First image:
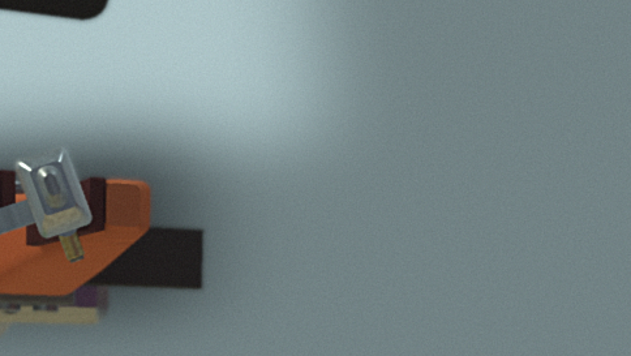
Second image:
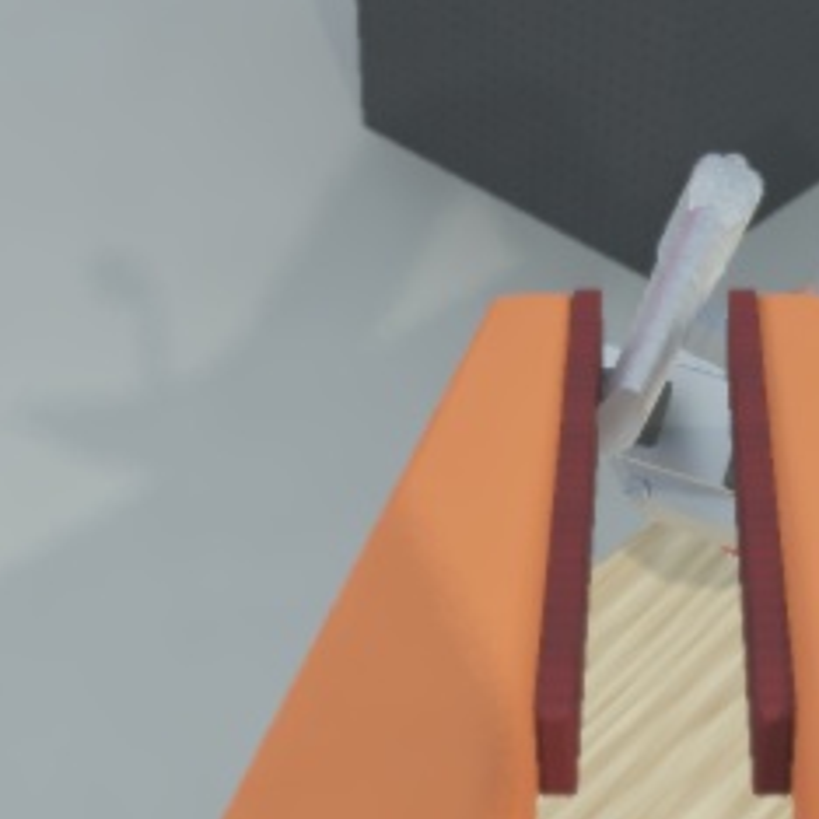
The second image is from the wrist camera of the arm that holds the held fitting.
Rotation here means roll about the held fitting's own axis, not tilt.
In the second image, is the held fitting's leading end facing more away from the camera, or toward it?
Away
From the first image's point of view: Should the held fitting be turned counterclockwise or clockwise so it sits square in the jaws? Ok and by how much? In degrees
Clockwise, 22.0°
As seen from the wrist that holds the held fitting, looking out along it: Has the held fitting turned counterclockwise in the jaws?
No
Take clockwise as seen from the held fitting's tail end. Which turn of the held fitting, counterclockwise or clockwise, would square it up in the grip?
Counterclockwise
